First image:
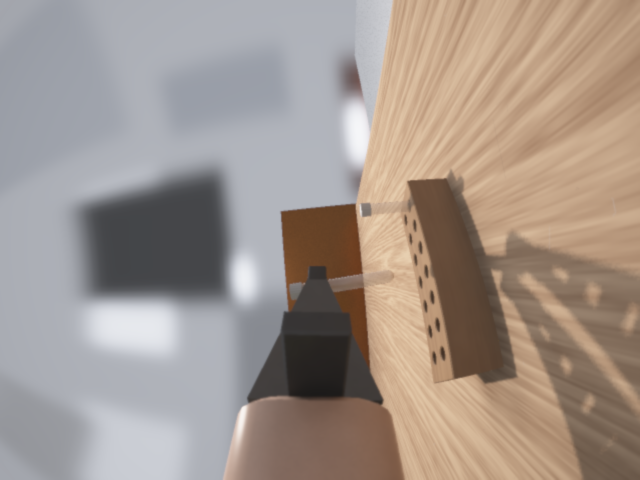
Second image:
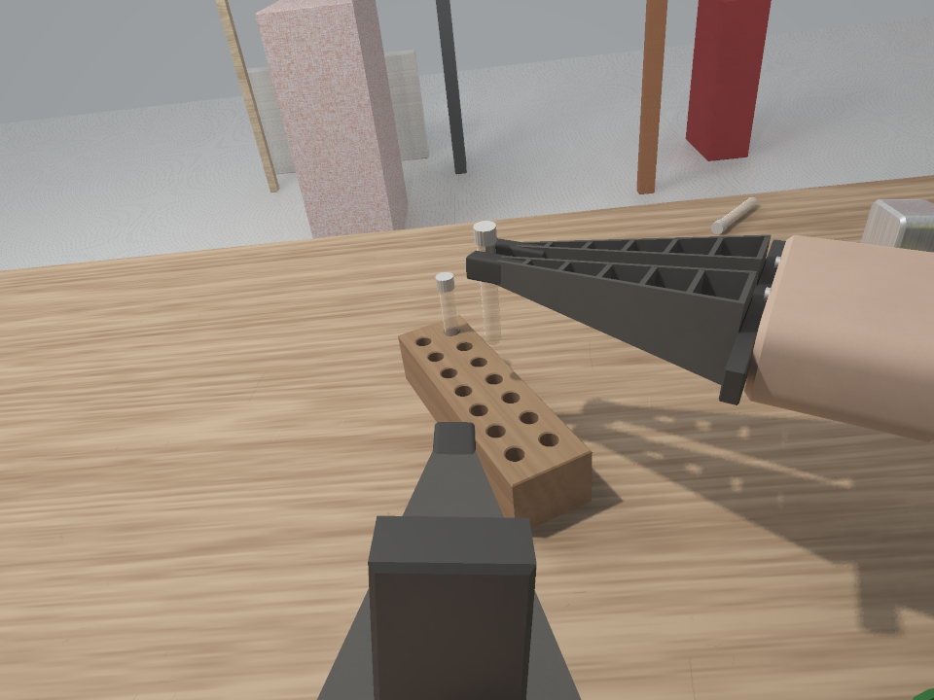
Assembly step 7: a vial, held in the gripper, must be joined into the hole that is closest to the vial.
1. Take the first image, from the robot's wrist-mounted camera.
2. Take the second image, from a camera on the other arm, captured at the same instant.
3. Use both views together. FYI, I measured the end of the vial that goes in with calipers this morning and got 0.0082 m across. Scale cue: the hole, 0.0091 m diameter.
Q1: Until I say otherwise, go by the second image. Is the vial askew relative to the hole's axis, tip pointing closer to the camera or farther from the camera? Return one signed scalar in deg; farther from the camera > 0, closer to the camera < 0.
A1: 4
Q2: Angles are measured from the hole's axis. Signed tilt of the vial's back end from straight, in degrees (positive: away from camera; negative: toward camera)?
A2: -4°
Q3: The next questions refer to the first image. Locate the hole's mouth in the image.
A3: (426, 271)
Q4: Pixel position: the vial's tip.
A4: (393, 275)
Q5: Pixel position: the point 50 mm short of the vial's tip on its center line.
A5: (316, 288)
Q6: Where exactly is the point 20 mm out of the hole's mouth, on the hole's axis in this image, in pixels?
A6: (396, 275)
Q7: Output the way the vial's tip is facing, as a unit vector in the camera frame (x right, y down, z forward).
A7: [0.99, -0.16, -0.04]
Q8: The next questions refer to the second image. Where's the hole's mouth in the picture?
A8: (494, 378)
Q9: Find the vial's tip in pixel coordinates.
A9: (493, 343)
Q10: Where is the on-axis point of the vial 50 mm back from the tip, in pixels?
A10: (487, 258)
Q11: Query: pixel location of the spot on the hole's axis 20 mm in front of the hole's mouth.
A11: (491, 347)
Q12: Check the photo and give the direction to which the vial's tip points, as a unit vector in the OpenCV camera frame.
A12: [0.09, 0.78, 0.62]
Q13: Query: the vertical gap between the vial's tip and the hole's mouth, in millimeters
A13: 22 mm
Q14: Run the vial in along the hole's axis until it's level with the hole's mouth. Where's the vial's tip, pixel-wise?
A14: (496, 377)
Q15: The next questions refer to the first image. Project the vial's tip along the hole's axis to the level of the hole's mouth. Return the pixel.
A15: (426, 271)
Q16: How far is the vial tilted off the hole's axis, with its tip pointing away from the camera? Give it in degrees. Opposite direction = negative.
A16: 1
